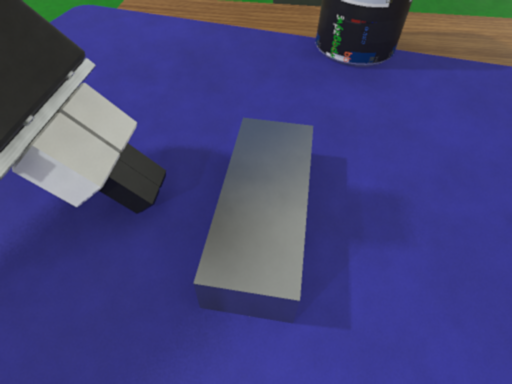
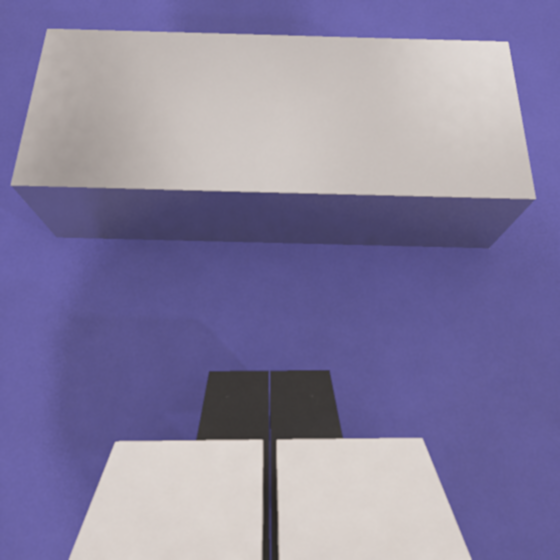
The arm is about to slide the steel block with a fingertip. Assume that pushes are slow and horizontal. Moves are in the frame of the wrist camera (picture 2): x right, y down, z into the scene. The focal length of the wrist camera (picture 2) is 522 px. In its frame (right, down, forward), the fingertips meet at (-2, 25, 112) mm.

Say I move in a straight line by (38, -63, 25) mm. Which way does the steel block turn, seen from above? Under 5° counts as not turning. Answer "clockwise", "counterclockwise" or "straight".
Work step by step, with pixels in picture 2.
The push goes from (269, 395) to (418, 132).
In picture 2, it goes mostly up.
The center of mass is at (276, 142). Projected to the push's height, it's at (275, 151).
The push's line passes right of the center of mass.
Pushing up, right of the center of mass, turns it counterclockwise.
Answer: counterclockwise

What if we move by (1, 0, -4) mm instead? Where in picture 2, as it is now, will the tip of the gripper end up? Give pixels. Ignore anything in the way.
(275, 399)

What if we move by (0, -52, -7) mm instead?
(268, 144)

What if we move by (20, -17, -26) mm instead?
(387, 329)

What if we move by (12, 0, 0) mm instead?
(326, 395)
